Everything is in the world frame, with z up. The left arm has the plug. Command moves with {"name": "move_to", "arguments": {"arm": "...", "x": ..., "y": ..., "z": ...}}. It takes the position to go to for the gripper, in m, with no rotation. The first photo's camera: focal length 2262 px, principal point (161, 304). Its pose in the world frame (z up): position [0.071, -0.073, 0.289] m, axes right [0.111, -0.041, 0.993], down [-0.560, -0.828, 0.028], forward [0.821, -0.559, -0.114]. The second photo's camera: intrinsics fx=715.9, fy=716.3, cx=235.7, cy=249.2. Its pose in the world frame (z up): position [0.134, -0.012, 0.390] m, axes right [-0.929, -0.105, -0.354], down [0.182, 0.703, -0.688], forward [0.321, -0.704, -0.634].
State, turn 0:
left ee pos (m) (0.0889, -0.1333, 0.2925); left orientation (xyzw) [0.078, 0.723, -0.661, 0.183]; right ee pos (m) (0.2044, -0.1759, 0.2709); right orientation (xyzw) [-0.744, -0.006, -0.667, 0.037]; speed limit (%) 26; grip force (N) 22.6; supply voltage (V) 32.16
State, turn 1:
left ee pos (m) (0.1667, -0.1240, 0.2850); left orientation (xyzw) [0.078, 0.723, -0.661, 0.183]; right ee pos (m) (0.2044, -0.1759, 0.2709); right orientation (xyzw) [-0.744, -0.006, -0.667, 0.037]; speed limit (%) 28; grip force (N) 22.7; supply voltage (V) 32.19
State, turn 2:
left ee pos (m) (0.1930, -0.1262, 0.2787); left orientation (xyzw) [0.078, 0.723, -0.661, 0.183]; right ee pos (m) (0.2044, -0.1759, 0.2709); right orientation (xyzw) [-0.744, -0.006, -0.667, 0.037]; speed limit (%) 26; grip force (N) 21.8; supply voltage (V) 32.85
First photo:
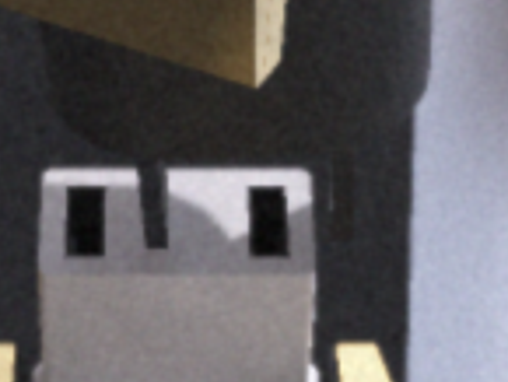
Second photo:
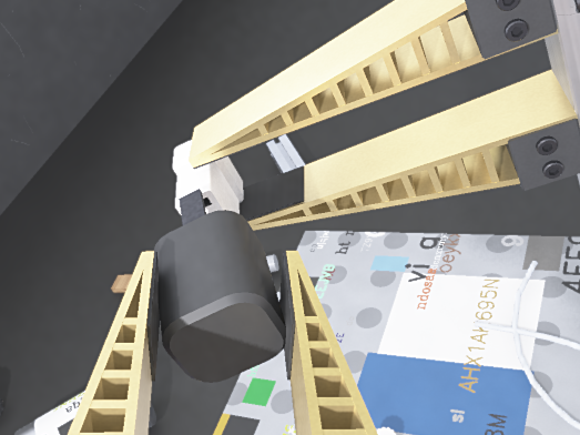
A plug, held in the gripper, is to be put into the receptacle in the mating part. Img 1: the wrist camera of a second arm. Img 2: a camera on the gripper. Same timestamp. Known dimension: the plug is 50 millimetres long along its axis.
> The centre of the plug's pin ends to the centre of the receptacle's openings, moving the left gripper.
{"name": "move_to", "arguments": {"arm": "left", "x": 0.1929, "y": -0.1268, "z": 0.2737}}
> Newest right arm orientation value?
[-0.744, -0.006, -0.667, 0.037]
